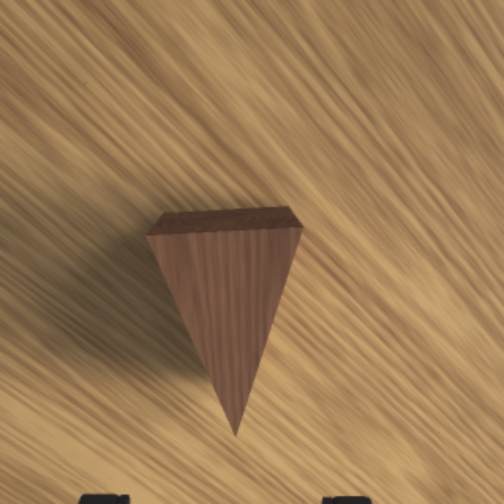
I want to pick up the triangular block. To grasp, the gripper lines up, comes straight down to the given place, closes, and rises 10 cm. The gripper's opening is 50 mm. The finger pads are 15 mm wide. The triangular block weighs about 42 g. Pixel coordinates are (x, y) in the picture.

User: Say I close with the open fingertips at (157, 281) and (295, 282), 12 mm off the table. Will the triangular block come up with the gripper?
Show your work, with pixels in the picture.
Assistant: Way in: clear.
The fingers overlap it by 31 mm from their tips.
Width at the pads: 34 mm
Once gripped, the pads press on it about 20° from head-on.
Weight: about 42 g
Center of mass: (228, 290), 1 mm horizontally from the middle of where it's gripped
The pads can hold that.
Answer: Yes
